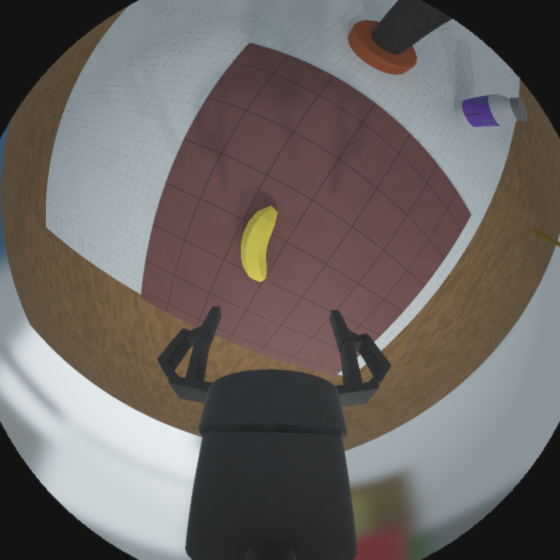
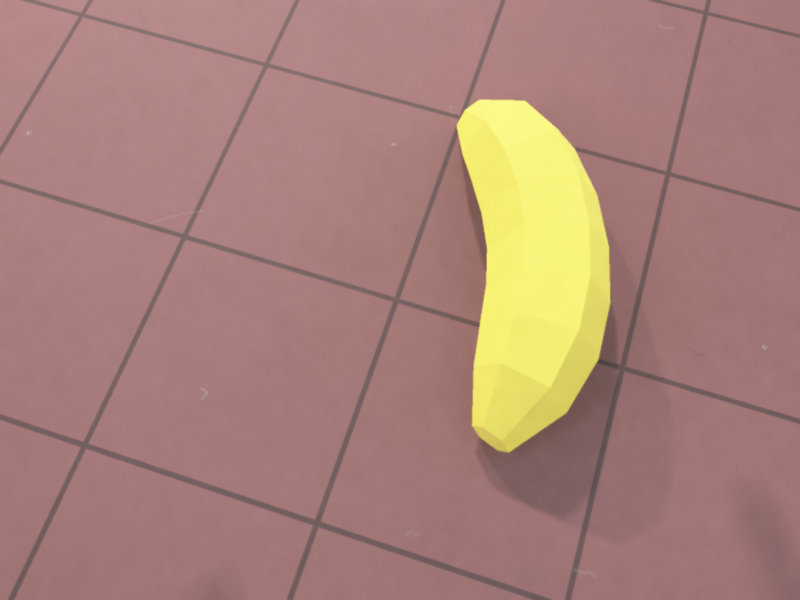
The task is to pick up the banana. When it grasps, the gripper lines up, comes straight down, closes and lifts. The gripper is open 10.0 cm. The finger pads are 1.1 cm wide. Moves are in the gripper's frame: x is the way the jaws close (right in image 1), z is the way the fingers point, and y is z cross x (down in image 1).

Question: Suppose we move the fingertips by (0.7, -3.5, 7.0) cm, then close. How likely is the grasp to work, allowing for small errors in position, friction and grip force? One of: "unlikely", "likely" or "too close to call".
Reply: too close to call
